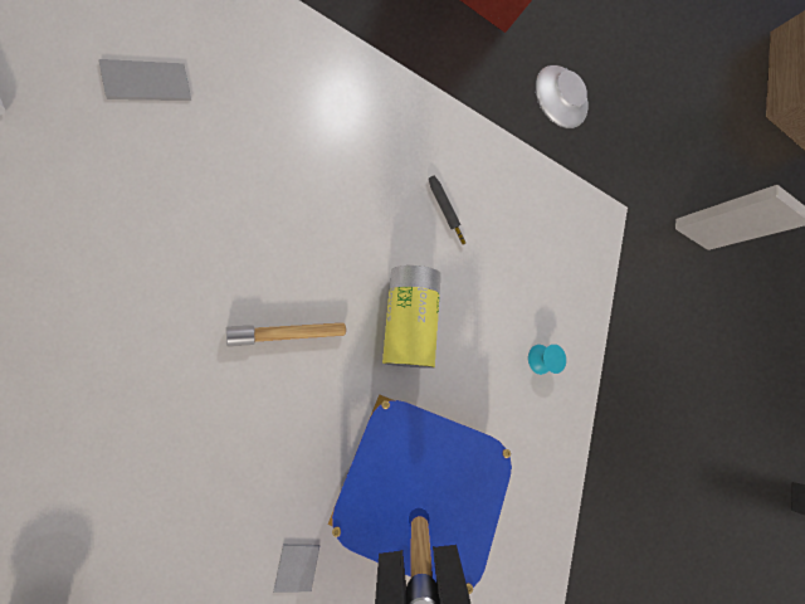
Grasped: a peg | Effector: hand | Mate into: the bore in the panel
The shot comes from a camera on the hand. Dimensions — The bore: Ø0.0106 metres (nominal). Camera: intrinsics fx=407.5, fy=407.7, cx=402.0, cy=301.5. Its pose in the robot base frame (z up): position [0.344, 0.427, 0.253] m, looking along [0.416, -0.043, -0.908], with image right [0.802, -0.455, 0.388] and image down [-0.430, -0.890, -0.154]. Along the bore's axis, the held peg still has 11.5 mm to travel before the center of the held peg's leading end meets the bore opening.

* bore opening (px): (419, 519)
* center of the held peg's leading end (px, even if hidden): (419, 524)
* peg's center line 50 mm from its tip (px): (422, 584)
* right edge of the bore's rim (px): (429, 519)
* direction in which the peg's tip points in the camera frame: [0.03, 0.12, 0.99]
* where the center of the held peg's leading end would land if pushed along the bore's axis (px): (417, 519)
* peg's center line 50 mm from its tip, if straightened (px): (431, 553)

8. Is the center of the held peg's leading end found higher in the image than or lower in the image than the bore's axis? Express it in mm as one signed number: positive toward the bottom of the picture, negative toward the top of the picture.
0.2

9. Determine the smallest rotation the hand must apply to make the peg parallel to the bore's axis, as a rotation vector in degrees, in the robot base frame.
[-7, 9, -4]

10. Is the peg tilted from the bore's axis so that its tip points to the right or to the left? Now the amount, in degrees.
right, 4 degrees

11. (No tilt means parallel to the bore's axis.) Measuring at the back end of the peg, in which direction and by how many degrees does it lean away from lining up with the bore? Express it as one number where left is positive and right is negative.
+4°

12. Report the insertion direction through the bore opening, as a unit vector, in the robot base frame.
[0.23, -0.30, -0.93]

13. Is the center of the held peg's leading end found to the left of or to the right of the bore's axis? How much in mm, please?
left, 0.6 mm

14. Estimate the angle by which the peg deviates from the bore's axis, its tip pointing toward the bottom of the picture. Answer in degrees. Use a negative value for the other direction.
-11

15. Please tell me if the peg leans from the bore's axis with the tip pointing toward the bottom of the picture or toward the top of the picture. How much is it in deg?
up, 11 degrees
